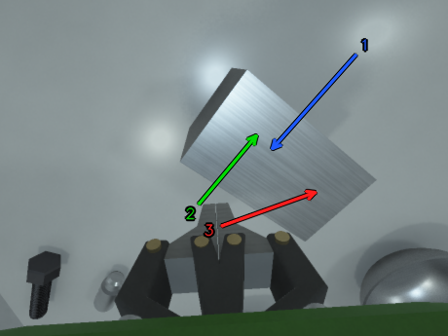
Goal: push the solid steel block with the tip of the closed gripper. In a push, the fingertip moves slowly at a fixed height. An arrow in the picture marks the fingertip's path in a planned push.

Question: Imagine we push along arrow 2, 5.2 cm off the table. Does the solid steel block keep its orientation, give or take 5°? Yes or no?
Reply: No
